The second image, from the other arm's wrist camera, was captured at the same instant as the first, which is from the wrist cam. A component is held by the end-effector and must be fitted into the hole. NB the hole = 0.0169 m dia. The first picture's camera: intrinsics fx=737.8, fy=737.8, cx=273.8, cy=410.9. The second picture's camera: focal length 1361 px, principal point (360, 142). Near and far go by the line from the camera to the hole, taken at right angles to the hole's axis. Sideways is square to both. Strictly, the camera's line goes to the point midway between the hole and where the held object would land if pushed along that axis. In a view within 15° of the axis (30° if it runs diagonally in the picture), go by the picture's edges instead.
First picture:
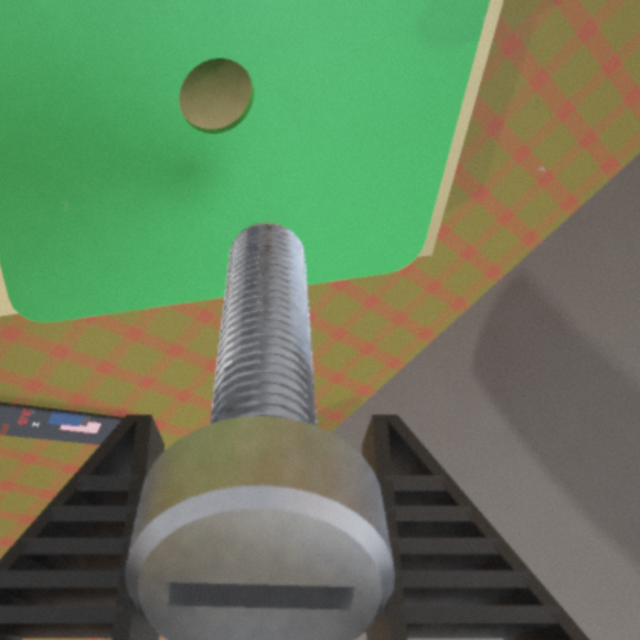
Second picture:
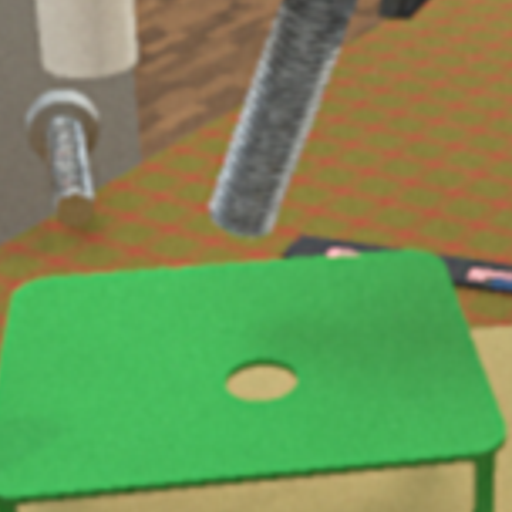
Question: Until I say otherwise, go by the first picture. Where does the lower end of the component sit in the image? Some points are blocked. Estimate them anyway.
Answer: (266, 256)
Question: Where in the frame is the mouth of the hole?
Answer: (217, 97)
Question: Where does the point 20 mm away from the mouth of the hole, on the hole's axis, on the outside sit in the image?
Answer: (242, 143)
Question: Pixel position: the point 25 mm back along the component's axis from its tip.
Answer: (265, 314)
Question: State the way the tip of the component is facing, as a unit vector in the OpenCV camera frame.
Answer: [0.00, -0.59, 0.80]
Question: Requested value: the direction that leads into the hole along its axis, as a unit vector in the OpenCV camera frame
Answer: [-0.30, -0.73, 0.62]
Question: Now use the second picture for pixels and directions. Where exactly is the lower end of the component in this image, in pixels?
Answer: (240, 217)
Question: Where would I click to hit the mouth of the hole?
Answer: (261, 378)
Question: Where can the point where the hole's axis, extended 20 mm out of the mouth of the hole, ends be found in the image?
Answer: (257, 305)
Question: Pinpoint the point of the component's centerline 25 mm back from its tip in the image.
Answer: (270, 134)
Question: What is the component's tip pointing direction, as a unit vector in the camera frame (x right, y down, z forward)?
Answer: [-0.32, 0.78, 0.54]
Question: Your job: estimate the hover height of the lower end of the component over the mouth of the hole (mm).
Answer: 33.5 mm
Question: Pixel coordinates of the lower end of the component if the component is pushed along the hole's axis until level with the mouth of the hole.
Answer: (247, 338)
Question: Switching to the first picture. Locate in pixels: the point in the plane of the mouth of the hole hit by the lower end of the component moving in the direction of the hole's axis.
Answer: (225, 171)
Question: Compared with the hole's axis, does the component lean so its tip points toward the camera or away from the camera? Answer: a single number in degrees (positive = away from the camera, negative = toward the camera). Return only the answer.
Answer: +19
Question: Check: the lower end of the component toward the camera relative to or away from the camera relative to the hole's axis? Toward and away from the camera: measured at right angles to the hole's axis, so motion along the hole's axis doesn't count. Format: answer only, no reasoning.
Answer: away
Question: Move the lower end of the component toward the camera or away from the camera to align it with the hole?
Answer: toward
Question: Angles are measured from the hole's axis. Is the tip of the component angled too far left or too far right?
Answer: Too far right
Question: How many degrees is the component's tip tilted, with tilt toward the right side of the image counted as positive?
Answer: 11°
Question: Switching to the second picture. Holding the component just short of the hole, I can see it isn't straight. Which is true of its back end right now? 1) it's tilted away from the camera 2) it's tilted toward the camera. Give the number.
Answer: 2
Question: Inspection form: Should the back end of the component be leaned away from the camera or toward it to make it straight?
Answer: The back end should be leaned 12° away from the camera.
